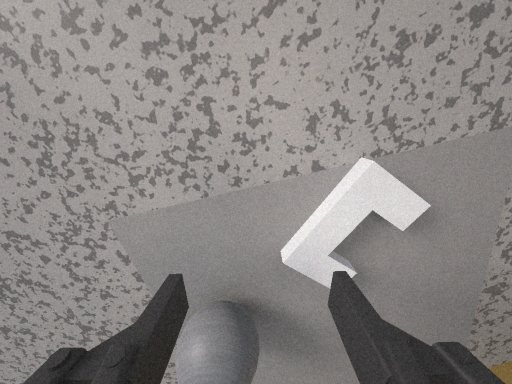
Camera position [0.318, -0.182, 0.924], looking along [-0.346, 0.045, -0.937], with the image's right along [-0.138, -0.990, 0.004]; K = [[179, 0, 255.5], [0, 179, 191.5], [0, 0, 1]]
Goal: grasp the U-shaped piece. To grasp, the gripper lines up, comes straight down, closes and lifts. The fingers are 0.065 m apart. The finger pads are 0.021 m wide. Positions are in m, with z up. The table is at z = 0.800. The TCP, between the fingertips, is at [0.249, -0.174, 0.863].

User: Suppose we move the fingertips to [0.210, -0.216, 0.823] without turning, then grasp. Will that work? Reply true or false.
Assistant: false

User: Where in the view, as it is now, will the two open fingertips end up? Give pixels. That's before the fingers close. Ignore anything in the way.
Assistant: [276, 277] and [366, 276]

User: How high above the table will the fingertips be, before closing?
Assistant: 0.023 m

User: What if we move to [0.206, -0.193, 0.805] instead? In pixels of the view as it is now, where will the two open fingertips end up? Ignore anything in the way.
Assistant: [247, 267] and [325, 265]

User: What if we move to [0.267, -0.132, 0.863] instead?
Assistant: [77, 271] and [230, 268]

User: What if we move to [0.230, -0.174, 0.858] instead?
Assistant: [199, 311] and [326, 309]

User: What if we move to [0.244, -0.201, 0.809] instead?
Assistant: [250, 229] and [338, 227]

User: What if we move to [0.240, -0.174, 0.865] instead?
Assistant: [190, 308] and [331, 306]

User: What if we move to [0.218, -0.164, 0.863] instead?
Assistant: [183, 338] and [309, 336]

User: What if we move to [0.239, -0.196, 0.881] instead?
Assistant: [232, 345] and [407, 343]

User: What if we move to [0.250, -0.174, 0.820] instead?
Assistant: [208, 235] and [305, 233]
